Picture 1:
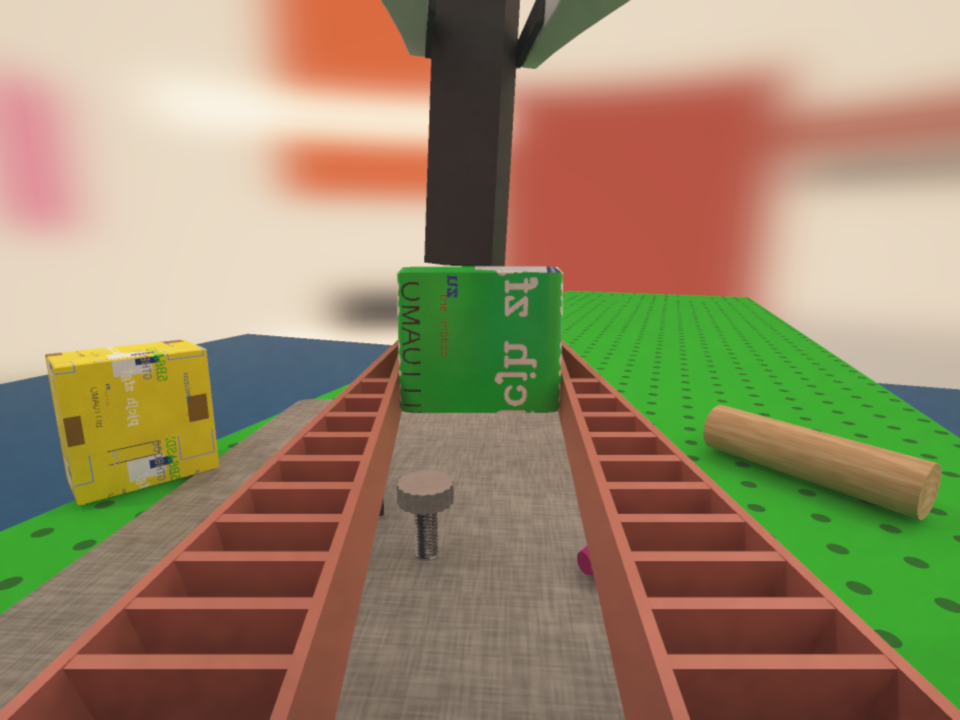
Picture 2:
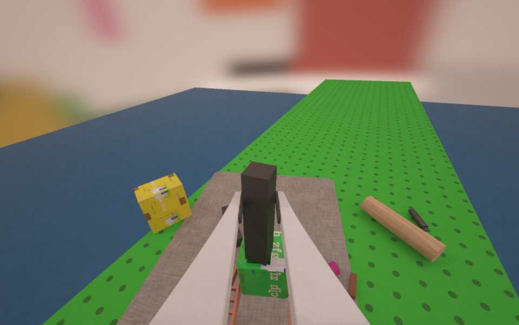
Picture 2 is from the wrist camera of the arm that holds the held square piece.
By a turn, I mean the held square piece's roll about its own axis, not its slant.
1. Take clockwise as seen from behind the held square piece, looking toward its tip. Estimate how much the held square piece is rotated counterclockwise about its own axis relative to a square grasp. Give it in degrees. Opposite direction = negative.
-20.8
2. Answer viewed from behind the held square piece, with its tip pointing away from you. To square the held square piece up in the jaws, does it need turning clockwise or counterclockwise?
Counterclockwise
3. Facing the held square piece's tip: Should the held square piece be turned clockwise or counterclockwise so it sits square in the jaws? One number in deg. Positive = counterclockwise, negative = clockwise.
-20.8
